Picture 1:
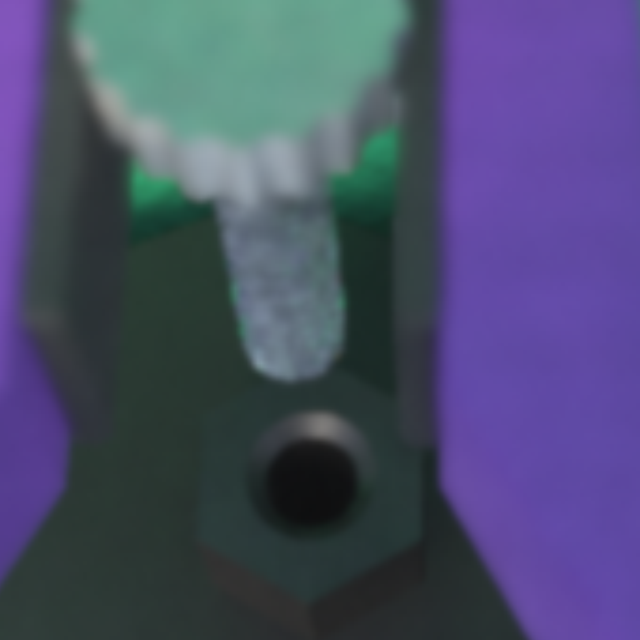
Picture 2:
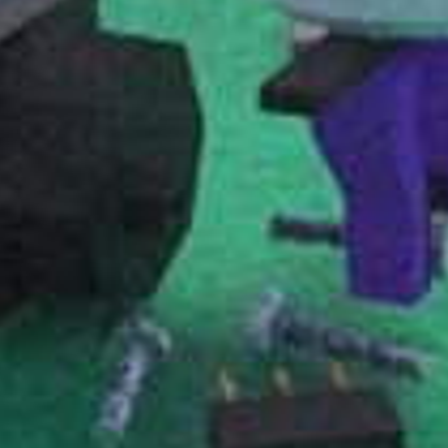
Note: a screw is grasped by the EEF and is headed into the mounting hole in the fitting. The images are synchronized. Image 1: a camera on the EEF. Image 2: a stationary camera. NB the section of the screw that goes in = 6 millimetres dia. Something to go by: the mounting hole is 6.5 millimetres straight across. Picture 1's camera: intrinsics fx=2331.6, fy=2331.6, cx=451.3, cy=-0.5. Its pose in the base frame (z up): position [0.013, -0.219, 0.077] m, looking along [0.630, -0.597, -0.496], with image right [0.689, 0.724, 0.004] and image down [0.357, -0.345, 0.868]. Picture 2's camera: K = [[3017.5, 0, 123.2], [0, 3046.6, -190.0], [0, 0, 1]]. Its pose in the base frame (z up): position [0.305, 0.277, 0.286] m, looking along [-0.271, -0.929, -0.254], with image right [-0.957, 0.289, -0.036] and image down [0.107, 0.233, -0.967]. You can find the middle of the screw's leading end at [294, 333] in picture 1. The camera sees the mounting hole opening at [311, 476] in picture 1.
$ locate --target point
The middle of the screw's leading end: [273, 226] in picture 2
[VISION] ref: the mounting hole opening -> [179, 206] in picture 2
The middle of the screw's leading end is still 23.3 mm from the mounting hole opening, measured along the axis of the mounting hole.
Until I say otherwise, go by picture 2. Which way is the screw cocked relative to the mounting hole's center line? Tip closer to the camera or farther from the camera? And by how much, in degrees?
farther, 1.4°
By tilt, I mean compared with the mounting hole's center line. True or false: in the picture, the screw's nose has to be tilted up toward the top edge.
True
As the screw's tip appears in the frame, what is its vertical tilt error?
Tip tilted down
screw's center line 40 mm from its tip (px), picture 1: [245, 28]
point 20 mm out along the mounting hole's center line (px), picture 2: [260, 219]
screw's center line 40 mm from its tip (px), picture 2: [442, 247]
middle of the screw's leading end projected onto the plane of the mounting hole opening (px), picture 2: [179, 211]
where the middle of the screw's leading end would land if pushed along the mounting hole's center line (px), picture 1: [315, 461]
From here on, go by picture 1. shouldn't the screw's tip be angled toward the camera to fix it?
yes
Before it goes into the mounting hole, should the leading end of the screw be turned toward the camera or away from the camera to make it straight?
toward
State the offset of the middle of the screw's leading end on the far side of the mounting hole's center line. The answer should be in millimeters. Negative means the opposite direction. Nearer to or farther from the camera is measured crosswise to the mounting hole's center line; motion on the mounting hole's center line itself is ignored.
1.0
